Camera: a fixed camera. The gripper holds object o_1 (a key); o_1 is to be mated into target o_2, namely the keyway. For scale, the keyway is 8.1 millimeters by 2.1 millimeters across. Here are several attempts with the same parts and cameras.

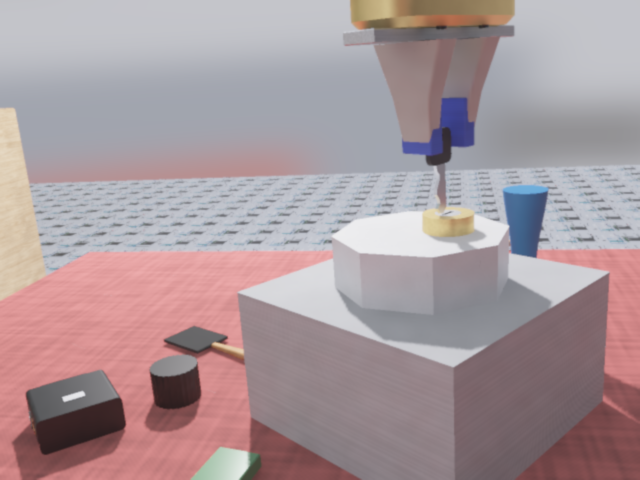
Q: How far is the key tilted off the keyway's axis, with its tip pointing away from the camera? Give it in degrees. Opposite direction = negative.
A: 0.5
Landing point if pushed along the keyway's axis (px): [440, 215]

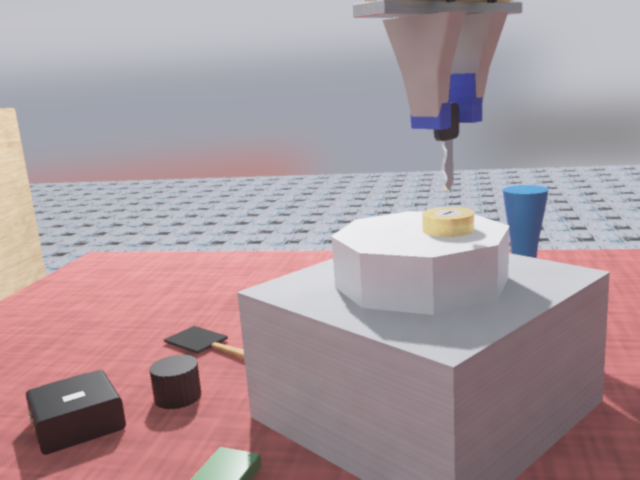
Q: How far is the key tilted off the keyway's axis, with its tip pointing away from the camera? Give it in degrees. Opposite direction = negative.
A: 0.0
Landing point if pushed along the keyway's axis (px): [448, 213]

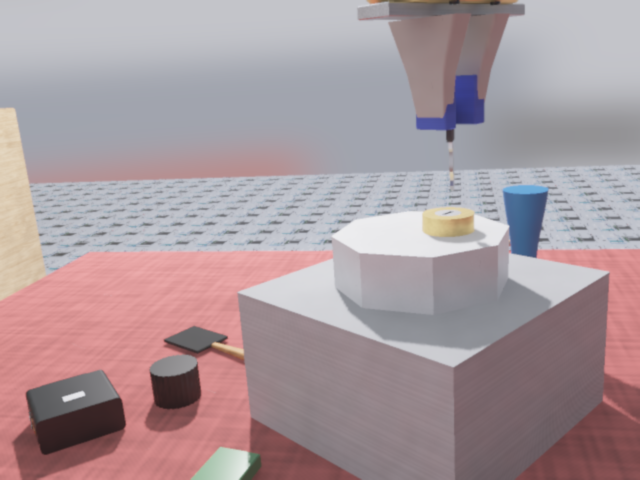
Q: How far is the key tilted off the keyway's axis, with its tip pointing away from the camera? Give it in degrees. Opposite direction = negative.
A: -0.1
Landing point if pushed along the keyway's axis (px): [452, 211]

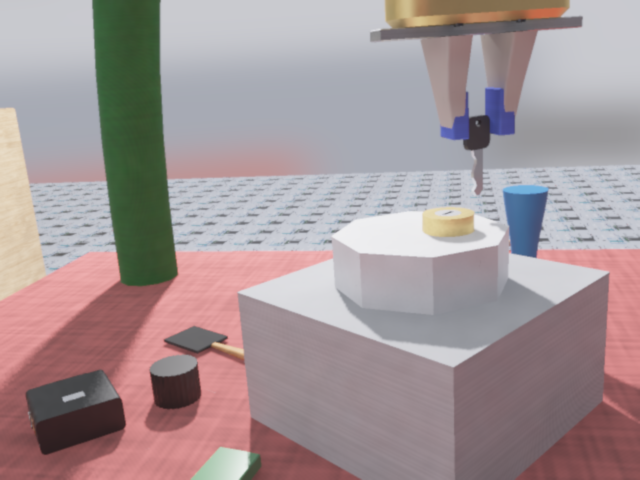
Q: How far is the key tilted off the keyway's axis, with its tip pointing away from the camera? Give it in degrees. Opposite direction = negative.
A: 0.6
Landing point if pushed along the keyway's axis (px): [477, 200]

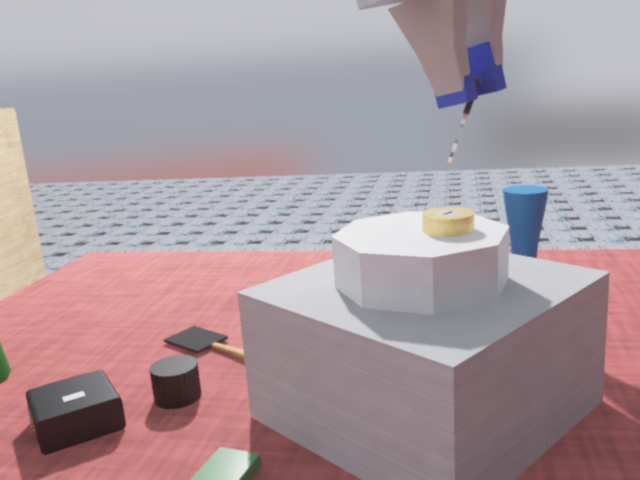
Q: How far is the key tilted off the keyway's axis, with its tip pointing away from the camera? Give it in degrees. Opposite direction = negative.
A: 1.1
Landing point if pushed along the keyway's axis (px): [450, 212]

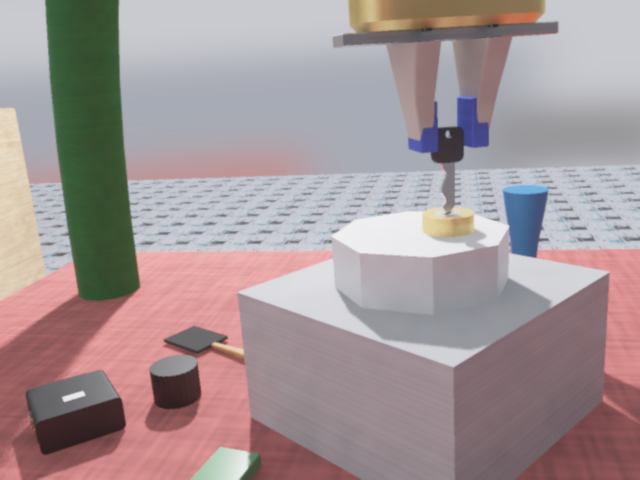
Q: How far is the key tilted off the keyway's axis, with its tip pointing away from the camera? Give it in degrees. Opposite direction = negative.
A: -3.9
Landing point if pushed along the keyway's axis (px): [447, 213]
